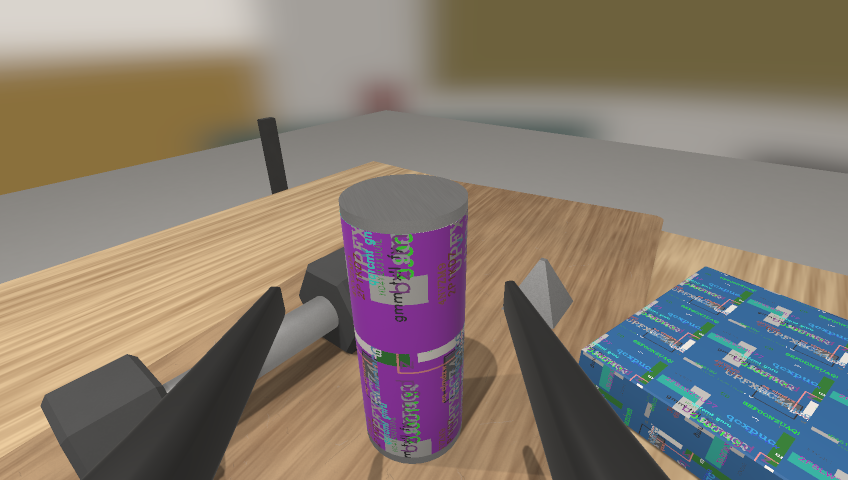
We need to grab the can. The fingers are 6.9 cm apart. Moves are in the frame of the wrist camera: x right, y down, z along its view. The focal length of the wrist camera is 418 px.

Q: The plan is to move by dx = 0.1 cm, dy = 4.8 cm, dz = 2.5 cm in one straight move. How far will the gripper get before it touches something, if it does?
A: All the way

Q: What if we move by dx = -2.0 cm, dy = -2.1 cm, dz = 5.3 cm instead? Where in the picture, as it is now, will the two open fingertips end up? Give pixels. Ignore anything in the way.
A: (278, 234) and (435, 230)

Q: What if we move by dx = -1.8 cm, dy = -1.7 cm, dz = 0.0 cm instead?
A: (224, 244) and (445, 239)

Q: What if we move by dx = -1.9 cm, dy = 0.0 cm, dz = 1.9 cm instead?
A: (248, 291) and (440, 287)

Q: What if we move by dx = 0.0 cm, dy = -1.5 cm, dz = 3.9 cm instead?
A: (315, 248) and (485, 244)

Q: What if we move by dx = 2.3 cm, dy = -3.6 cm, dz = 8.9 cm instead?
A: (383, 207) and (514, 204)

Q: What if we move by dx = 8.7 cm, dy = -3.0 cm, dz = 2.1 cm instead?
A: (541, 208) and (732, 204)

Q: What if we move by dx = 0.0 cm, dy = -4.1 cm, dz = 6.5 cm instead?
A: (330, 193) and (477, 189)

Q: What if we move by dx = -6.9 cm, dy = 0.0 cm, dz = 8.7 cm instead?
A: (206, 275) and (338, 272)
